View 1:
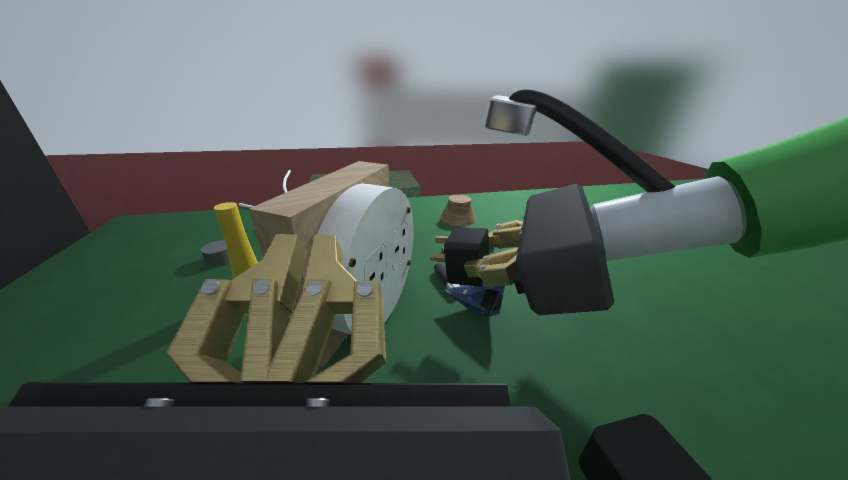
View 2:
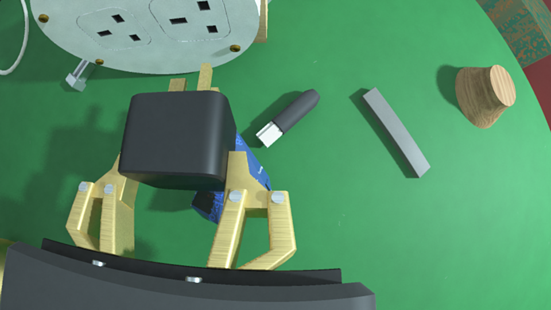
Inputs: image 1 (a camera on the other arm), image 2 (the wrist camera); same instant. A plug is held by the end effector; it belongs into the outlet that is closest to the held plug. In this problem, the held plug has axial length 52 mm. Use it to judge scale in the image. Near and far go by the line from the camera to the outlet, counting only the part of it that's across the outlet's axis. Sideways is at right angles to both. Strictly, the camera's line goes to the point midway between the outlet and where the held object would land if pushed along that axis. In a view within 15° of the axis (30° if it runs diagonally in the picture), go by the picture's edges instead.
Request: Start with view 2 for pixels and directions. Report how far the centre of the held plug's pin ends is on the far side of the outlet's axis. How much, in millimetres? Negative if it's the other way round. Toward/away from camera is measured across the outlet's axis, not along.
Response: 1.7

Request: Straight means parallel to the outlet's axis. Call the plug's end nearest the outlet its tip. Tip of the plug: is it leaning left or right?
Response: Right.

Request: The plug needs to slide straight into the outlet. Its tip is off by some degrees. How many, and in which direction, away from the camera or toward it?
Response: 8 degrees, away from the camera.

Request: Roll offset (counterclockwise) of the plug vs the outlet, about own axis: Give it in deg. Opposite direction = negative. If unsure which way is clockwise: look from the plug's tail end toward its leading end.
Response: -1
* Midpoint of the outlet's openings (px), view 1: [400, 245]
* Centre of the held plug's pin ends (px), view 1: [433, 253]
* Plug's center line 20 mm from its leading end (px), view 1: [452, 254]
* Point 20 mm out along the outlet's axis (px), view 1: [418, 249]
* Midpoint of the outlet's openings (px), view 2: [191, 19]
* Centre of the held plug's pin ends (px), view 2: [193, 79]
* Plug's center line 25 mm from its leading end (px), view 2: [186, 125]
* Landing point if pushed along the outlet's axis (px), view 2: [201, 22]
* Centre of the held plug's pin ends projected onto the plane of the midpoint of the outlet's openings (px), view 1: [402, 246]
